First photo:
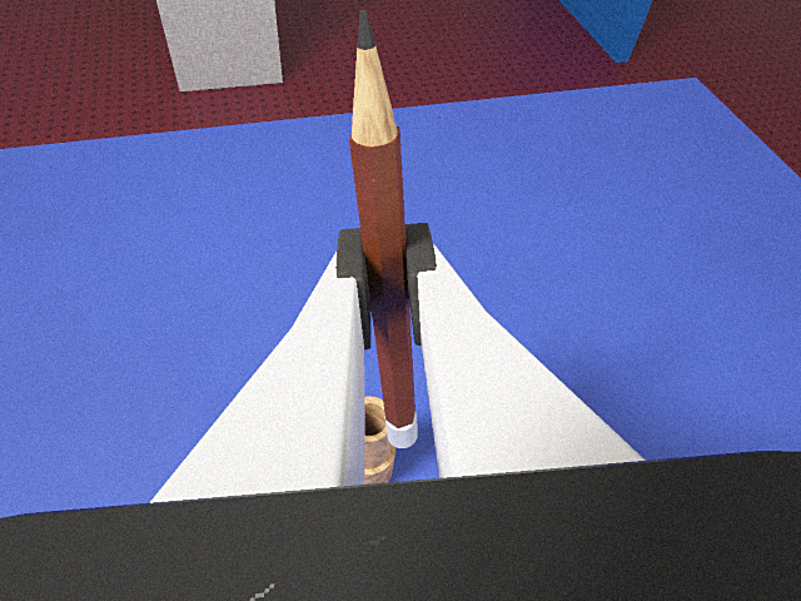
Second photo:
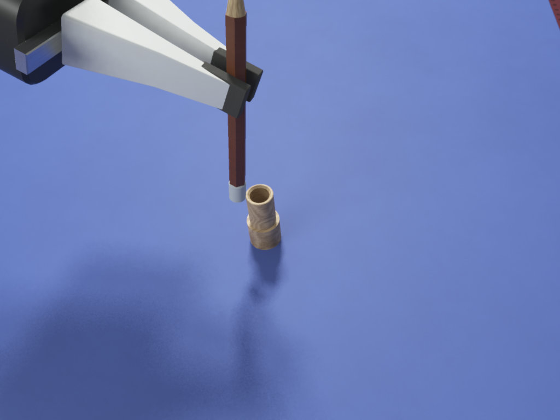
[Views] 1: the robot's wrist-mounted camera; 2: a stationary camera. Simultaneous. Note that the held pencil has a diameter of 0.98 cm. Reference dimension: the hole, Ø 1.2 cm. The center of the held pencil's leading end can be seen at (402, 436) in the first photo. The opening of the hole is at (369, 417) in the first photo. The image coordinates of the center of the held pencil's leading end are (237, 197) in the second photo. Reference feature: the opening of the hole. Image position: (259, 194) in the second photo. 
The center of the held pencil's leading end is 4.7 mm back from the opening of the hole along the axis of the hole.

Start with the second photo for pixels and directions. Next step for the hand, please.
Swing the held pencil's top 8 deg left and 3 deg toward the camera, pivoting on its leading end. Move the held pencil 13 mm right and 4 mm away from the camera. Then slide it straight in.
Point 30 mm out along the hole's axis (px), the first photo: (372, 372)
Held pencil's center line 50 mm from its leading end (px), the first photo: (393, 340)
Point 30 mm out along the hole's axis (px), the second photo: (254, 158)
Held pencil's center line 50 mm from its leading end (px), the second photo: (236, 128)
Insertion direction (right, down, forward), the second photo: [0.07, 0.63, 0.77]
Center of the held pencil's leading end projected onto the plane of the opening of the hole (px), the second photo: (238, 203)
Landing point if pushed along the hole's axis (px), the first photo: (401, 442)
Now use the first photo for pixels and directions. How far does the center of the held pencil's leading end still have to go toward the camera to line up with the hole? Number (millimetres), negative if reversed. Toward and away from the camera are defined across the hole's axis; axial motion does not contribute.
-7
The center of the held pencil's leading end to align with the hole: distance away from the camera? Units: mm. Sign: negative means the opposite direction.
7
